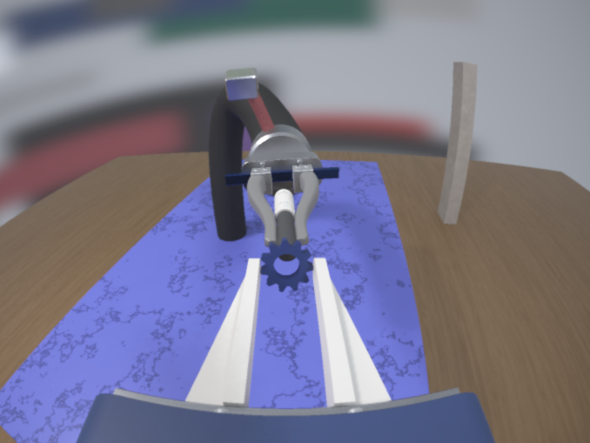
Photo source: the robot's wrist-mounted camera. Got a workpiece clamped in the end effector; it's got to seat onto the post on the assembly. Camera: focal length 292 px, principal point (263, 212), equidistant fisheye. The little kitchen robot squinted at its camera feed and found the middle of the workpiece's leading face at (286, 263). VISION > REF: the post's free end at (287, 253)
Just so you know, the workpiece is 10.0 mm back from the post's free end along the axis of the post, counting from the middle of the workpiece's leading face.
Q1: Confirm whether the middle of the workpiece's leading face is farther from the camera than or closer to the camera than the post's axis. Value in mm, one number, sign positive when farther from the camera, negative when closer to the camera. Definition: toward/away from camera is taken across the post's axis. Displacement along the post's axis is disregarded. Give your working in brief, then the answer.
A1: Leading end at (286, 263), post at (287, 253)
Gap along the axis ≈ 10.0 mm
Pushed straight on, it lands at (285, 251)
Its miss has a component of 2.3 px closer to the camera
Scale that way ≈ 1.6 px/mm
Offset = 2.3 / 1.6 = 1.4 mm
Answer: -1.4
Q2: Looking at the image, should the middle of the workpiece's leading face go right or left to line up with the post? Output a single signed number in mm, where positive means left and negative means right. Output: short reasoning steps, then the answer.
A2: Leading end at (286, 263), post at (287, 253)
Gap along the axis ≈ 10.0 mm
Pushed straight on, it lands at (285, 251)
Its miss has a component of 1.6 px left
Scale that way ≈ 1.93 px/mm
Offset = 1.6 / 1.93 = 0.8 mm
Answer: -0.8
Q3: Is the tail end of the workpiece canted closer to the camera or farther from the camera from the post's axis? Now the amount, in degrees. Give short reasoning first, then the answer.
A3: If it were straight, the workpiece would be seen about 35° from end-on
It's seen about 15° from end-on
Its tail end leans 35 - 15 = 20° closer to the camera, so its leading end points farther from the camera
Answer: Closer, 20°
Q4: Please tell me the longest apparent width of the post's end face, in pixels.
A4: 18 px
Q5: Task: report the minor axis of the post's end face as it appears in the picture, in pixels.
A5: 15 px
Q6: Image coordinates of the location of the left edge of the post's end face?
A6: (278, 254)
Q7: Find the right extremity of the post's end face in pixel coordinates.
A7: (296, 253)
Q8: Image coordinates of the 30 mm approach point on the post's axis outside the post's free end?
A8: (289, 291)
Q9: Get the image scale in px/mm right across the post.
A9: 1.9
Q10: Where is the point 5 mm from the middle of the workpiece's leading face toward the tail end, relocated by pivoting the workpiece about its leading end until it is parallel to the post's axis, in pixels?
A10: (286, 269)
